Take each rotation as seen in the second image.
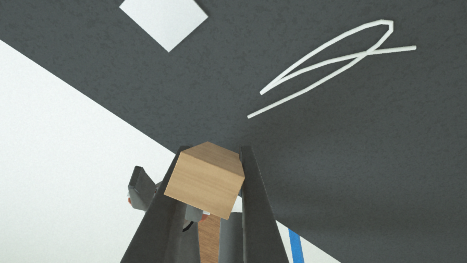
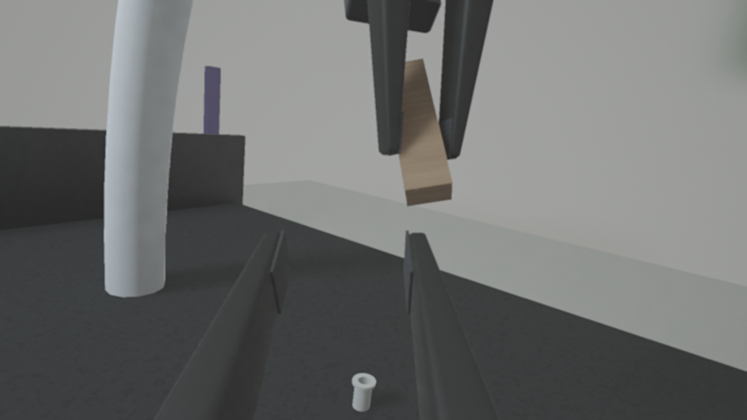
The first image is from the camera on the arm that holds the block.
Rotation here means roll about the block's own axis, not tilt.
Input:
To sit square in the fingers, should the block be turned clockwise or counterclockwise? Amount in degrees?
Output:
clockwise, 22°

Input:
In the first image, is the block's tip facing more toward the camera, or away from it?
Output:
away

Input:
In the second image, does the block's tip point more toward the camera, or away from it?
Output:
toward

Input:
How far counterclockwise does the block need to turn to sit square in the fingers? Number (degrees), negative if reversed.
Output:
-22
